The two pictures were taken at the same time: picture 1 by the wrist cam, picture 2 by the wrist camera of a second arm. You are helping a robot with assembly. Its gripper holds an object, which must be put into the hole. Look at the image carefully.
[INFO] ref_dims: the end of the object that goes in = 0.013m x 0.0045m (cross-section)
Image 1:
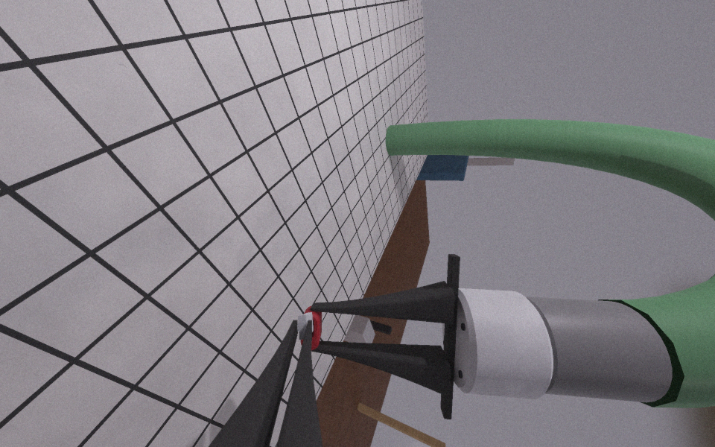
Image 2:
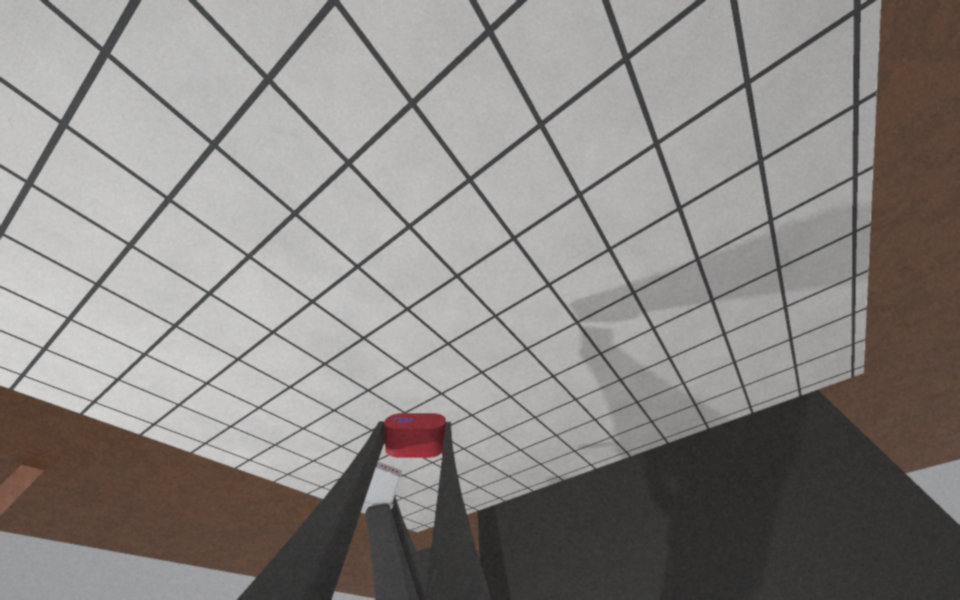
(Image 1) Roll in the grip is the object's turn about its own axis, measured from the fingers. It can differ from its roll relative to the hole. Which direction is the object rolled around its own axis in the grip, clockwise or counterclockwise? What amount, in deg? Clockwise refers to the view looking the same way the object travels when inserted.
counterclockwise, 7°

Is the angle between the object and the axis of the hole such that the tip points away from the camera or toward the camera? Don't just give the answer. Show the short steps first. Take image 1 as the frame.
Tip at (309, 321)
20 mm back along its center line: (303, 326)
If it were straight, that would be at (304, 335)
The difference has a component of 7.9 px toward the camera
At about 1.51 px/mm, that's 7.9 / 1.51 = 5.2 mm
Its back end leans asin(5.2 / 20) = 15° that way, so its tip points away from the camera
=> away

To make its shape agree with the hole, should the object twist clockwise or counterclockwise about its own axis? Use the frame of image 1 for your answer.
clockwise

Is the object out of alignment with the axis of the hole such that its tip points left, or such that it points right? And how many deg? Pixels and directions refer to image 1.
right, 8°

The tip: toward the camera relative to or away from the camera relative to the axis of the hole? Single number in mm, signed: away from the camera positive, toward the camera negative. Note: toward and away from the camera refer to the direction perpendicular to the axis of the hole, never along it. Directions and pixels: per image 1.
-9.4
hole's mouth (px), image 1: (310, 328)
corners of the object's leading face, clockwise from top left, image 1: (306, 312), (312, 312), (313, 330), (307, 331)
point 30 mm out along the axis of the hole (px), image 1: (302, 351)
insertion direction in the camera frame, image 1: [-0.03, -0.06, 1.00]
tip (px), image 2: (389, 468)
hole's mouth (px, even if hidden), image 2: (408, 451)
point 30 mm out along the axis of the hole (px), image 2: (409, 504)
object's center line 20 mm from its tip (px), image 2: (378, 501)
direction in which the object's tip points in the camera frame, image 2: [0.32, -0.93, -0.19]
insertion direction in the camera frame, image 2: [0.02, -0.99, -0.16]
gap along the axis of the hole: 9.0 mm
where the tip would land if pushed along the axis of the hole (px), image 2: (388, 452)
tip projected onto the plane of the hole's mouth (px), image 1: (311, 316)

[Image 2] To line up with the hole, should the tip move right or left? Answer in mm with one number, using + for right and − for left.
9.5

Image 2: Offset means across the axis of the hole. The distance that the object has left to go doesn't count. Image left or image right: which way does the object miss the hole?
Image left
